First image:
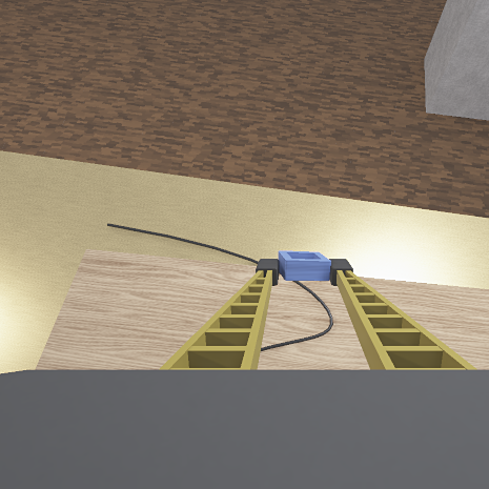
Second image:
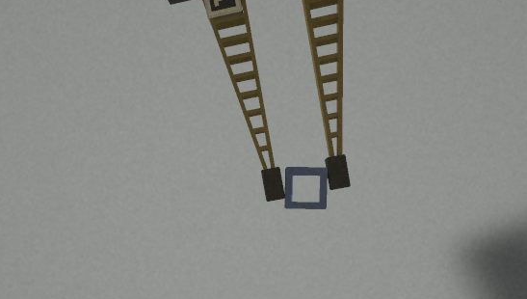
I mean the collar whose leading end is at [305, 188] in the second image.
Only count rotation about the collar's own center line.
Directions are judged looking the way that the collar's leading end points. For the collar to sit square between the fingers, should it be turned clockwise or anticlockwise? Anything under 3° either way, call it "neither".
clockwise
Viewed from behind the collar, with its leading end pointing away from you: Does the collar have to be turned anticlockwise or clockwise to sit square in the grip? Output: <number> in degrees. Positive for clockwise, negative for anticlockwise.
12
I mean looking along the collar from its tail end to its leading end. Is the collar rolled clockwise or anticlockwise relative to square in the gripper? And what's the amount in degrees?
anticlockwise, 12°
